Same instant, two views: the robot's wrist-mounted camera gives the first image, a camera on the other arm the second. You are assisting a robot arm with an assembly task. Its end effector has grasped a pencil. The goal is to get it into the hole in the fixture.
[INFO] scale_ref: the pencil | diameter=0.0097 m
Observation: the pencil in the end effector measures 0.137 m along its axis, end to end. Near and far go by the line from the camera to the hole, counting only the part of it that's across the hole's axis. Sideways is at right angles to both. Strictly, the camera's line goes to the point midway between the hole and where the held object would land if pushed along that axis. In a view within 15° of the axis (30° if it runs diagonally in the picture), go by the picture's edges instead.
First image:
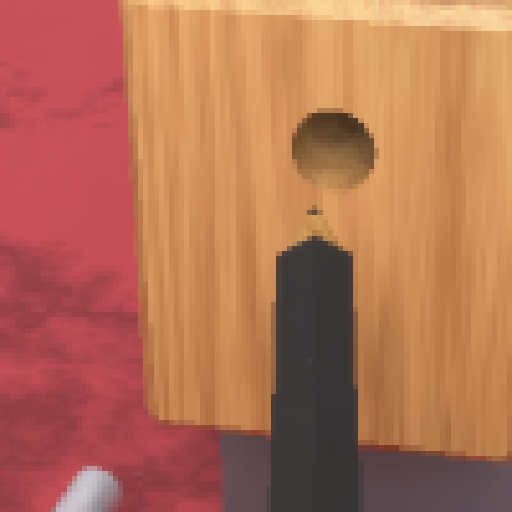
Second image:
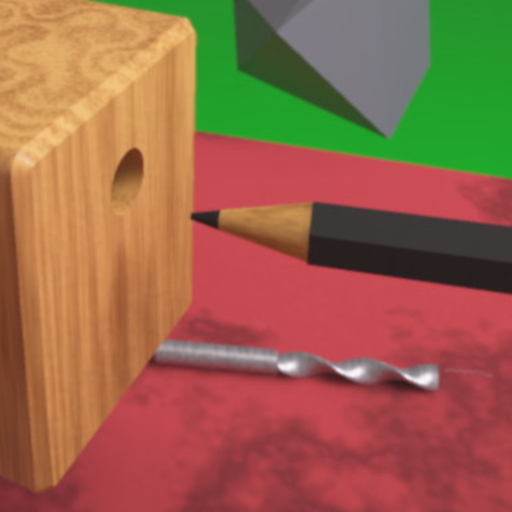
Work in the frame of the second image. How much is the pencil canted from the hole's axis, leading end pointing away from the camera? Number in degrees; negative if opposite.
-11
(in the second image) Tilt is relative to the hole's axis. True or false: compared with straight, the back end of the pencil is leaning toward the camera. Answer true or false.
false
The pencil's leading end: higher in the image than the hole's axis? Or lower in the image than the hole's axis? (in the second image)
Lower
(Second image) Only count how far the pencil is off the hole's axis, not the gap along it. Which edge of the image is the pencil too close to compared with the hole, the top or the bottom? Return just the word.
bottom
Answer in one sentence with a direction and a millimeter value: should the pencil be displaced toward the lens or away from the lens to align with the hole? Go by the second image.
It should be displaced 1.8 mm toward the lens.
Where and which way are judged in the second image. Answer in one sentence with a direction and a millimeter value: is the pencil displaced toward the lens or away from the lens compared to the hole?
It is displaced 1.8 mm away from the lens.
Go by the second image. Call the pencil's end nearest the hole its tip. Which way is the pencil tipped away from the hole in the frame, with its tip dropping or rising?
dropping
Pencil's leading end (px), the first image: [314, 211]
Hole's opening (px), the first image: [333, 151]
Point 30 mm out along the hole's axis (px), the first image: [270, 263]
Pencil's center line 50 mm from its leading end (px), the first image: [315, 426]
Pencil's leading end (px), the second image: [191, 216]
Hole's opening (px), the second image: [127, 181]
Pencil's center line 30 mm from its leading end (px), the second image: [414, 246]
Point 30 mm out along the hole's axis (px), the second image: [329, 238]
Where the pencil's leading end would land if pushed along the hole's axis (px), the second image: [128, 198]
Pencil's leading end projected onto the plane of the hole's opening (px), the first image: [334, 175]
